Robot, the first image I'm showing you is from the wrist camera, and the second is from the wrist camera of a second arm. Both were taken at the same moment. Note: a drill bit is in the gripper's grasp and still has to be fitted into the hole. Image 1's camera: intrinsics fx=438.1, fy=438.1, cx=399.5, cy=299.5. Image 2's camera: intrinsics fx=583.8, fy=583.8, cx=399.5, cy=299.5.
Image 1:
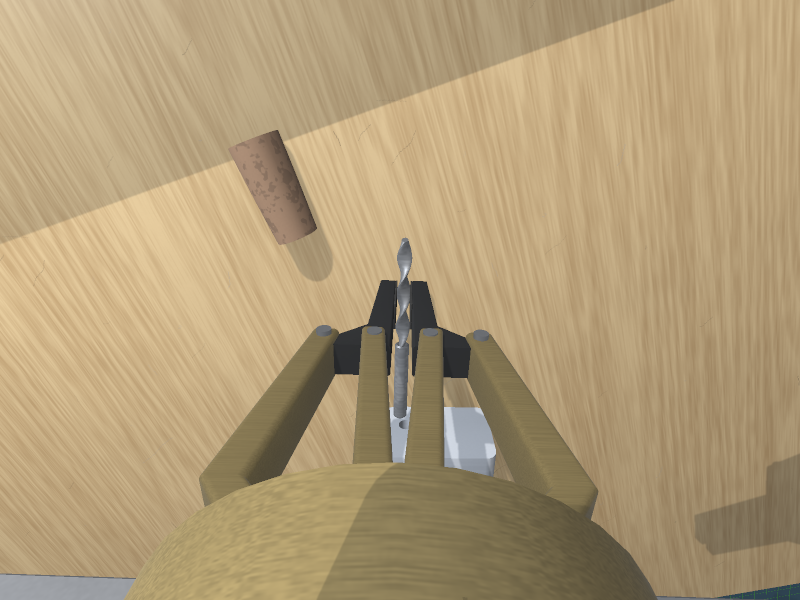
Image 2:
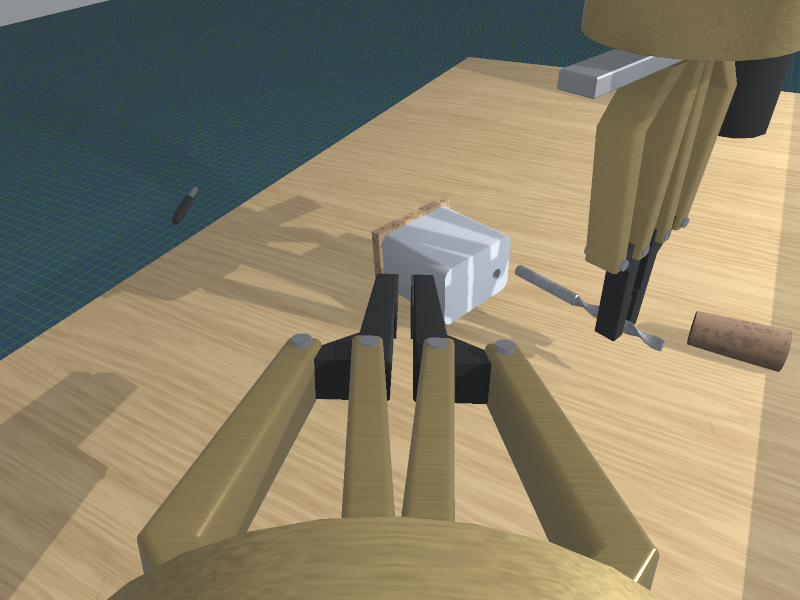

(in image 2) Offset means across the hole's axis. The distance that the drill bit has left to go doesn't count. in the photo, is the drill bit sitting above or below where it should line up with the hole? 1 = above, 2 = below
1
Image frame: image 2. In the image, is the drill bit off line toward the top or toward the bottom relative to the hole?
Toward the top
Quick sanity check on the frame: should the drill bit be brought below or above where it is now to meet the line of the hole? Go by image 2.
Below
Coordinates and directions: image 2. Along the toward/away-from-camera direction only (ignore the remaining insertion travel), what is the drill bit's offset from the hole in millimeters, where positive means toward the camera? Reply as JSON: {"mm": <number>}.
{"mm": 3}
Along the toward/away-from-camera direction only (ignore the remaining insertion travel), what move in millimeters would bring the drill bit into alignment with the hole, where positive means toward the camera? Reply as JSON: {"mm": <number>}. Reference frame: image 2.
{"mm": -3}
